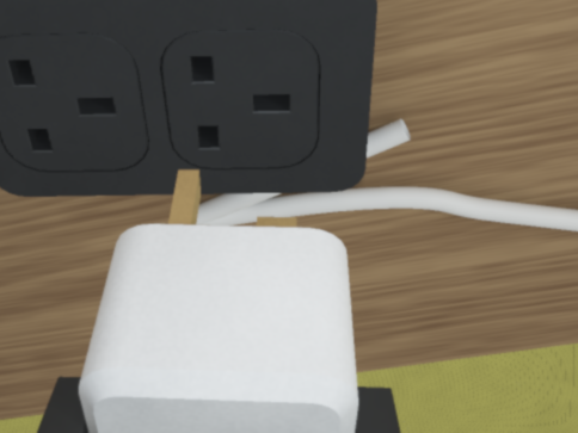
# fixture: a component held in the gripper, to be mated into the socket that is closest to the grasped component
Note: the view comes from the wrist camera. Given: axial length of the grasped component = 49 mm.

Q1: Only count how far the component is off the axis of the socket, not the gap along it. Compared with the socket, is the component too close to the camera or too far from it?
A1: Too close
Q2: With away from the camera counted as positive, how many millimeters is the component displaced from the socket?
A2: -4.3 mm
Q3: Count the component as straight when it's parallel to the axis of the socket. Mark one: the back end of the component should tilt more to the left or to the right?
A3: right
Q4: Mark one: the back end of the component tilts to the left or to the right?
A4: left
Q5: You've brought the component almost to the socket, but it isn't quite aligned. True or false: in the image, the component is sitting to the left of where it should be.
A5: False
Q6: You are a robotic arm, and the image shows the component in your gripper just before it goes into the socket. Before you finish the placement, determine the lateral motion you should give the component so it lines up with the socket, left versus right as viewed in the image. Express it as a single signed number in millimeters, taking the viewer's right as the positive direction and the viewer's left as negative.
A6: -0.6 mm
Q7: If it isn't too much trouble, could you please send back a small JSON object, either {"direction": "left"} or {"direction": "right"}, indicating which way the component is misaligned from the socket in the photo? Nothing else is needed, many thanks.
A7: {"direction": "right"}
